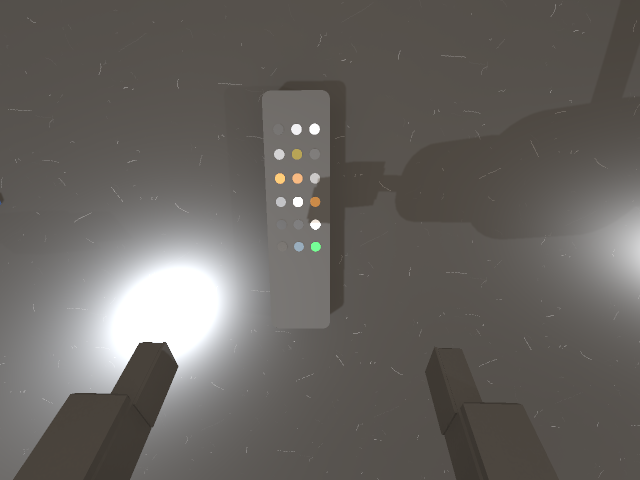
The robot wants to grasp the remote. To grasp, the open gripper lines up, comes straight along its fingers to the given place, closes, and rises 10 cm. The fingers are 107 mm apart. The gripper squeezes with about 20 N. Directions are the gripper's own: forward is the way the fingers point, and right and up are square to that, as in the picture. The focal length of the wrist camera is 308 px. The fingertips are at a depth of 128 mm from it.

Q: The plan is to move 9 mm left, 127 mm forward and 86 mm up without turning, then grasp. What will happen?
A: The fingers miss it, and close on air.
